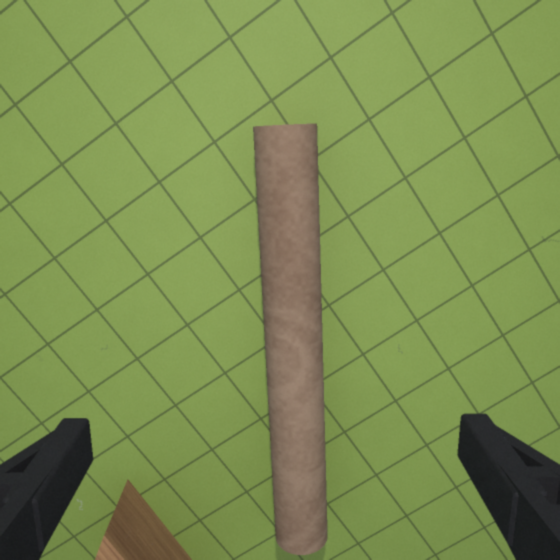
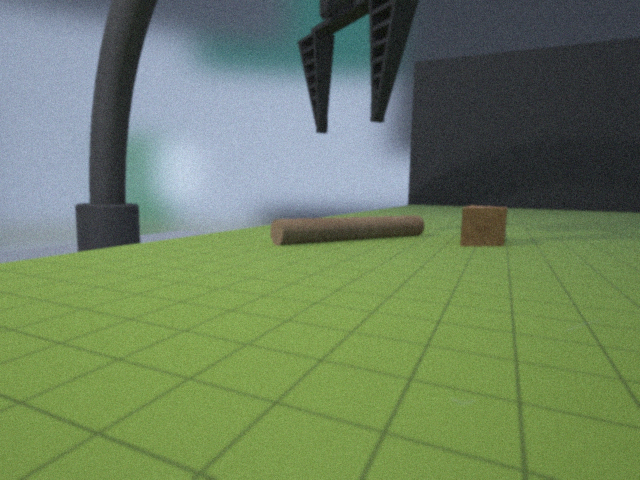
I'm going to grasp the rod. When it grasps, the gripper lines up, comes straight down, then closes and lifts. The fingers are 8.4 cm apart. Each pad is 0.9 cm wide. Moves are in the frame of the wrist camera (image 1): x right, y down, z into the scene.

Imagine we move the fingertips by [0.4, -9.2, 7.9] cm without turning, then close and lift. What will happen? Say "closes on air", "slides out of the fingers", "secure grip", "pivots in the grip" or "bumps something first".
secure grip

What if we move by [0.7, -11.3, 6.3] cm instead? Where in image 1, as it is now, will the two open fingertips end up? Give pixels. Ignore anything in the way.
[175, 58] and [418, 57]

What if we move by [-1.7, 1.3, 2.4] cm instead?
[59, 463] and [367, 459]

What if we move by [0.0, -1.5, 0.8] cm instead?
[103, 367] and [447, 364]
